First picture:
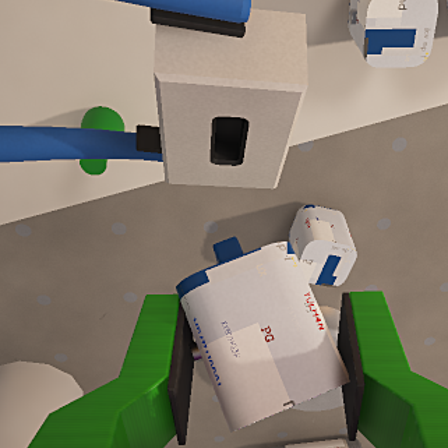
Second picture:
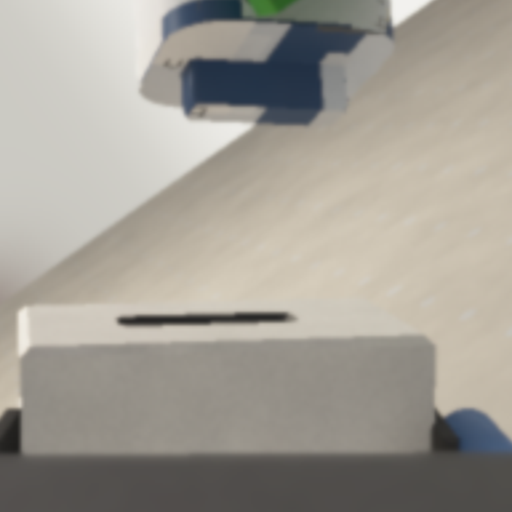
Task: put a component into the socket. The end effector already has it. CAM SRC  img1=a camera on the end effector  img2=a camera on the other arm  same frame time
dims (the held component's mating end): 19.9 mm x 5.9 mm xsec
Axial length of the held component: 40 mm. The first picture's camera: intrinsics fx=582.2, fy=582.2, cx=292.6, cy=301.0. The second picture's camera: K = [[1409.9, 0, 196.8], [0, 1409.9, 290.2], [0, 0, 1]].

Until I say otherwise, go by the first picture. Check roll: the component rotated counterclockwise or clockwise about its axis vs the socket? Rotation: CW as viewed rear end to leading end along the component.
Counterclockwise

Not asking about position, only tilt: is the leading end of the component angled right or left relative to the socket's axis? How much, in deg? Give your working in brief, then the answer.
Leading end at (226, 252)
30 mm back along its center line: (274, 368)
If it were straight, that would be at (226, 377)
The difference has a component of 48.5 px right
At about 4.39 px/mm, that's 48.5 / 4.39 = 11.0 mm
Its rear end leans asin(11.0 / 30) = 22° that way, so its leading end points left
Answer: Left, 22 deg

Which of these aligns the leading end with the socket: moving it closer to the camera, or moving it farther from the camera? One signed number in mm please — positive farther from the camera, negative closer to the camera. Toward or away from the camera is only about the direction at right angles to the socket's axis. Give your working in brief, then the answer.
The first picture: leading end at (226, 252), socket at (228, 143)
The second picture: leading end at (265, 116), socket at (206, 318)
Let g be the gap along the axis, d the offset away from the first picture's camera, and s the offset to the right in the first picture
s ≈ -0.3 mm
In the first picture it looks 25.2 mm out along the axis: 0.87 g + 0.5 d = 25.2
In the second picture it looks 7.3 mm across the axis (right is positive): 0.98 d - 0.19 s = 7.3
Solving: g = 24.7 mm, d = 7.4 mm
Answer: -7.4

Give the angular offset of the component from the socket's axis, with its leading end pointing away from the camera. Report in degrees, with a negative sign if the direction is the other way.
-2

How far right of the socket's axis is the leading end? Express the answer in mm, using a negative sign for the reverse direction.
-0.3

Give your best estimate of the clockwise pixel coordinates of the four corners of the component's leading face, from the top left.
(212, 244), (235, 235), (239, 258), (218, 266)

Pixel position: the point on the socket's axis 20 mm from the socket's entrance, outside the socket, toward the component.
(228, 221)

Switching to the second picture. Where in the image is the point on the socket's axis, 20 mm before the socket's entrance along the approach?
(205, 156)

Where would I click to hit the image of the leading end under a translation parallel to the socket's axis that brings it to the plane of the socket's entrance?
(265, 317)

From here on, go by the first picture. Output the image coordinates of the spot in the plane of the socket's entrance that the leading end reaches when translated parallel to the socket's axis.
(227, 158)

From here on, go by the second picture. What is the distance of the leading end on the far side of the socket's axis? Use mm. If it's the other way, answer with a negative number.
1.2

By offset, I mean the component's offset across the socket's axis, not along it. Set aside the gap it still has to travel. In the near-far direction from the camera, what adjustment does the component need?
Move it nearer the camera.
